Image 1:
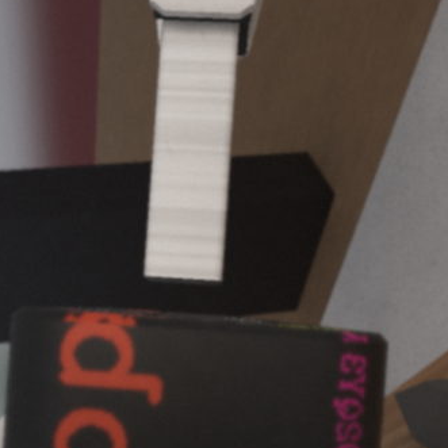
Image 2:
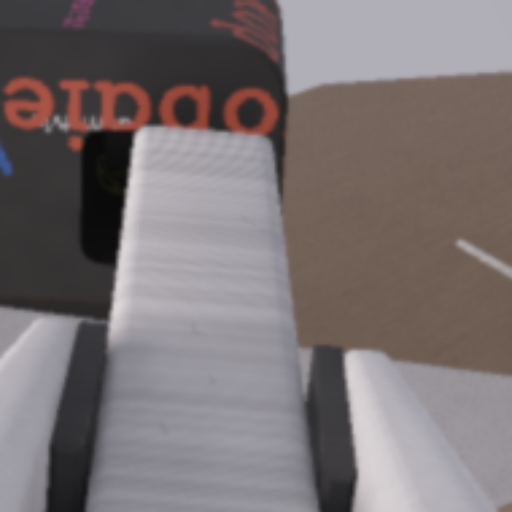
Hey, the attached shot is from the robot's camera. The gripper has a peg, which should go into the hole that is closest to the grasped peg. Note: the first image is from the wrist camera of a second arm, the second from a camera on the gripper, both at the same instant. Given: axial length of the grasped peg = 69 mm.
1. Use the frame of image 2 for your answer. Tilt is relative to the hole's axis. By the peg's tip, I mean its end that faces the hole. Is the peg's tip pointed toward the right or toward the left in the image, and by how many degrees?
Toward the left, 2°
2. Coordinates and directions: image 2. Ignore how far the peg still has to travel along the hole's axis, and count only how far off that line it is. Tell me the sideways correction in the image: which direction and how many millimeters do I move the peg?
Left, 4.5 mm
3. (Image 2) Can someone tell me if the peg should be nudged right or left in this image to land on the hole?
It should be nudged left.
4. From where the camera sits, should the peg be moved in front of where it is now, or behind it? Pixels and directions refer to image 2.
behind
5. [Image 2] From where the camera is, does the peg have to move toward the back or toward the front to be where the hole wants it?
back
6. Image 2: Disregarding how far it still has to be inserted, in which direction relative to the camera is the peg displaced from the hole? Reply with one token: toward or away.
toward
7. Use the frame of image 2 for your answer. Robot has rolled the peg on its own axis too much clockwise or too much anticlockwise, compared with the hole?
clockwise
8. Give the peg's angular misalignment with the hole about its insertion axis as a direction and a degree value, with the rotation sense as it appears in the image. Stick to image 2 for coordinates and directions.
clockwise 3 deg
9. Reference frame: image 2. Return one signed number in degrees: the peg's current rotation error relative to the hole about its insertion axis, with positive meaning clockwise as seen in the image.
3
